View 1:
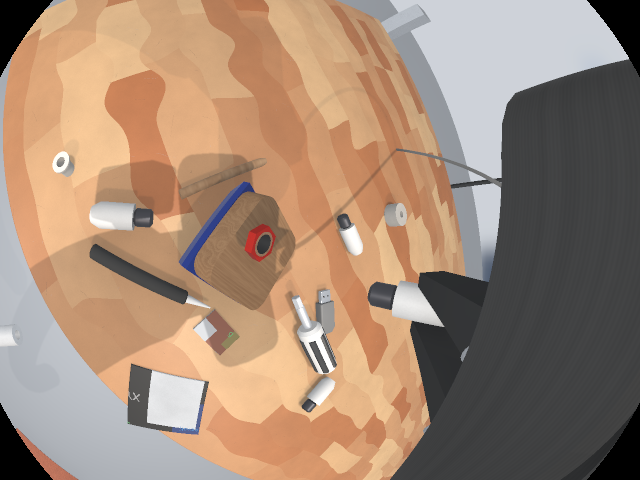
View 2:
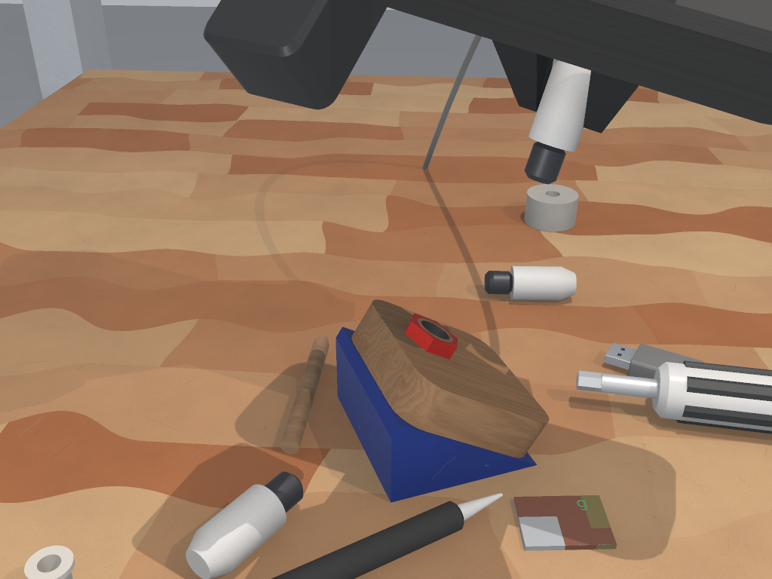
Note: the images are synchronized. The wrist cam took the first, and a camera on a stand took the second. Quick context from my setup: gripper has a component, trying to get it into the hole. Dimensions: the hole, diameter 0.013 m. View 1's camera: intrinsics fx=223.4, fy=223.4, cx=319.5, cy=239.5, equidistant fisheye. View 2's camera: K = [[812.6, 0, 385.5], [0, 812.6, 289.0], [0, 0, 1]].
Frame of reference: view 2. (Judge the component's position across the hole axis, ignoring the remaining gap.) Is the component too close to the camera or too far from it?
Too close
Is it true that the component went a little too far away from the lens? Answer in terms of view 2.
No
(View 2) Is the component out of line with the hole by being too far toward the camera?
Yes
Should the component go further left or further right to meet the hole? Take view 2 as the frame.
left
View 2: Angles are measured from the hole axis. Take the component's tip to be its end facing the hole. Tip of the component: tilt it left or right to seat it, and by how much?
Left by 13°
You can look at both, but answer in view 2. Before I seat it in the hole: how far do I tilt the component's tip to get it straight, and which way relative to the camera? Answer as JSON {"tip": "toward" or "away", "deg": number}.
{"tip": "toward", "deg": 4}
